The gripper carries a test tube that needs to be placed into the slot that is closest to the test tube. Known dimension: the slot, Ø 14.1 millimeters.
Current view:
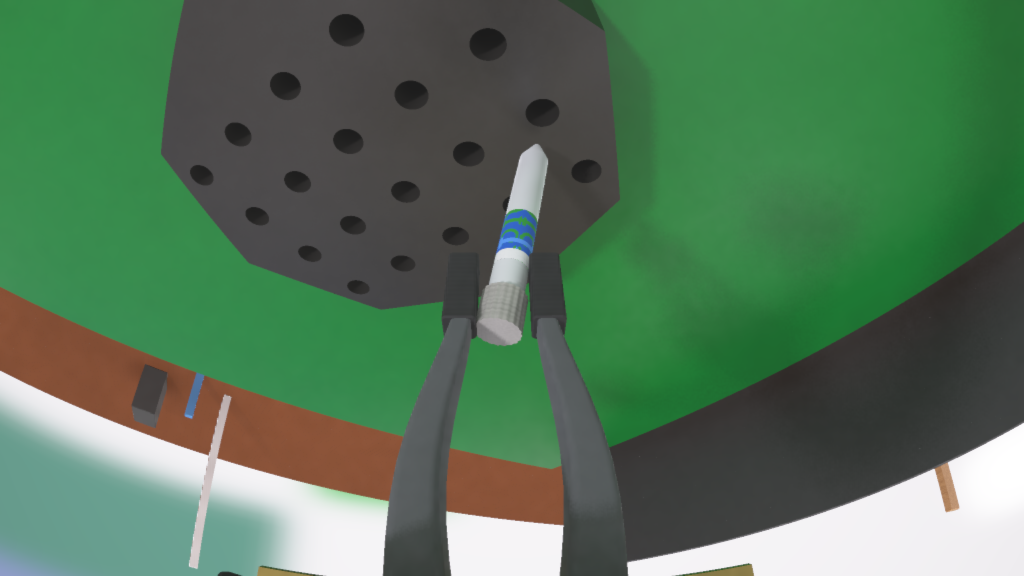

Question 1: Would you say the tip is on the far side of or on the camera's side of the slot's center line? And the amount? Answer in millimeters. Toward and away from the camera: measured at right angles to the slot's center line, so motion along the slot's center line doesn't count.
far side, 13 mm
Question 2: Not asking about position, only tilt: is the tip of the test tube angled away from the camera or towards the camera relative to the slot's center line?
away
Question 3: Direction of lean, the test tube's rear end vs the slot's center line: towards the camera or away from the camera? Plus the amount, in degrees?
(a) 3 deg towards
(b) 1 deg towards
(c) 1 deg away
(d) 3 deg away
a
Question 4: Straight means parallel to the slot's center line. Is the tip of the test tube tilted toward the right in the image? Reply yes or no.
yes
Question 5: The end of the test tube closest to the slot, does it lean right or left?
It leans right.
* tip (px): x=536, y=146
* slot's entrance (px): x=542, y=113
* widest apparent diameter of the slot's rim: 34 px
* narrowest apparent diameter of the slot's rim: 28 px
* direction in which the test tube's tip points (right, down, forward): [0.16, -0.77, 0.62]
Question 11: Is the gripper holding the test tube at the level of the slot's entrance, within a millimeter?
no
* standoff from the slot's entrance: 7 mm
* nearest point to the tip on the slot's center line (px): x=543, y=121
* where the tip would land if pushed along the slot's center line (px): x=536, y=137
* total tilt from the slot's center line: 10 deg
